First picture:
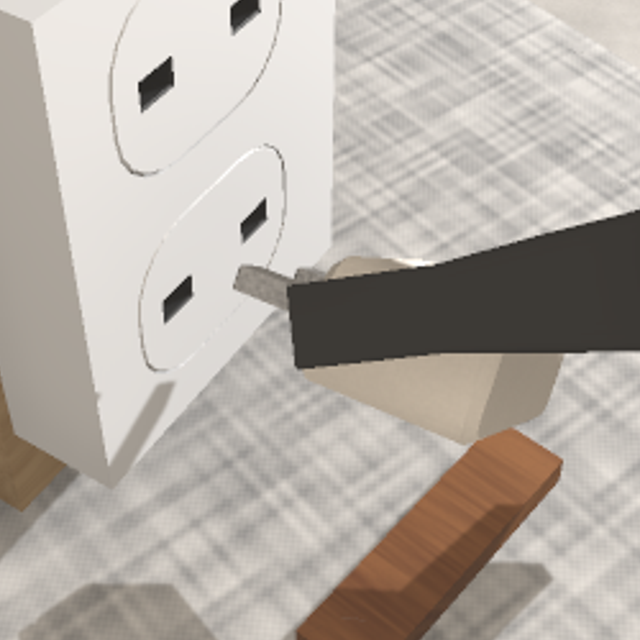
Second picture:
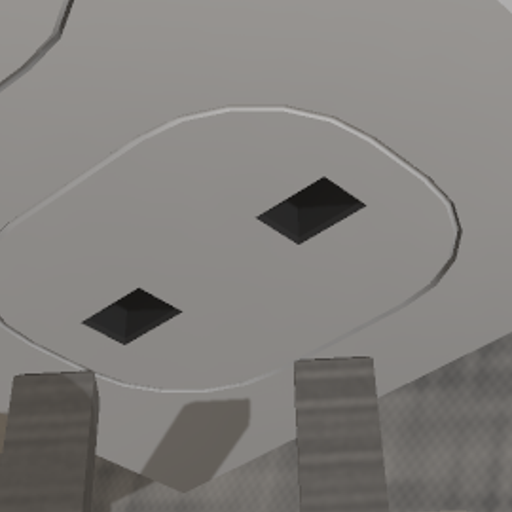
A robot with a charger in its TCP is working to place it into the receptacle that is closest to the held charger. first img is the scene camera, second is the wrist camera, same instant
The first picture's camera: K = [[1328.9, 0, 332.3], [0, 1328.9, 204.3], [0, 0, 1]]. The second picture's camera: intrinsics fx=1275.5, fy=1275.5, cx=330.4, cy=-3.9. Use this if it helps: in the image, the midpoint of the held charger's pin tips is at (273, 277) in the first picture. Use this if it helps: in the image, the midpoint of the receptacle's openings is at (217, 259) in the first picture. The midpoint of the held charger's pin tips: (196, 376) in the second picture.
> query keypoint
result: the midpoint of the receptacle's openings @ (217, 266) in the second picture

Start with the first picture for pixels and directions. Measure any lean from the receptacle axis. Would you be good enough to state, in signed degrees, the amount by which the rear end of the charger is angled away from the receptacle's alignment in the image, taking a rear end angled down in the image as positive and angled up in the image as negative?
-3°
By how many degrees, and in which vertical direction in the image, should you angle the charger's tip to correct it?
3° up
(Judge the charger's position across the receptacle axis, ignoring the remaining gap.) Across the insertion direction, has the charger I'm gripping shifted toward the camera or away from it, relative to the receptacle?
It has shifted toward the camera.
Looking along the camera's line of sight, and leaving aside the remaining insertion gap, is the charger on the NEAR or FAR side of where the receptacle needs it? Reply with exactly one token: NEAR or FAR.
NEAR
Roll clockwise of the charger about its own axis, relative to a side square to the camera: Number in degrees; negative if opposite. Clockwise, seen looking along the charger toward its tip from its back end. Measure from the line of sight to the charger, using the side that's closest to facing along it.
-8
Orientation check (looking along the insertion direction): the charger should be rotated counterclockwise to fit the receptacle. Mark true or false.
True
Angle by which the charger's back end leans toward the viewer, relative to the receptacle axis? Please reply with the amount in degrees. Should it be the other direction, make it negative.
0
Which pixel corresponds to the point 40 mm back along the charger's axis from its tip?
(496, 364)
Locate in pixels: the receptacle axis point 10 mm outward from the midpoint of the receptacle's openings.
(266, 282)
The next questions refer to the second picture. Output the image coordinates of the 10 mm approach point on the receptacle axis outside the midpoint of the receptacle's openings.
(216, 368)
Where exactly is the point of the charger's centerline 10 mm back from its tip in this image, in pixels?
(194, 492)
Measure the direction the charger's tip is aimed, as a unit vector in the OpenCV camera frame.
[-0.07, -0.64, 0.77]
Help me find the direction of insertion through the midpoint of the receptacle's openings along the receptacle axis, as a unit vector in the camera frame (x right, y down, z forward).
[-0.05, -0.68, 0.73]
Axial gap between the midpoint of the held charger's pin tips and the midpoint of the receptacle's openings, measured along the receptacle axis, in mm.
11.5 mm
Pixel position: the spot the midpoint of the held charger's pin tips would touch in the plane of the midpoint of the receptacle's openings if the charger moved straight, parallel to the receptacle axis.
(199, 257)
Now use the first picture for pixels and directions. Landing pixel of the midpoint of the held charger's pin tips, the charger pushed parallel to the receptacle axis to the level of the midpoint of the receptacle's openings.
(216, 250)
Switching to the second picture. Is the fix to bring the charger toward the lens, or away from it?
Away from the lens, 1.4 mm.
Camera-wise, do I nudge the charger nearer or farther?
farther
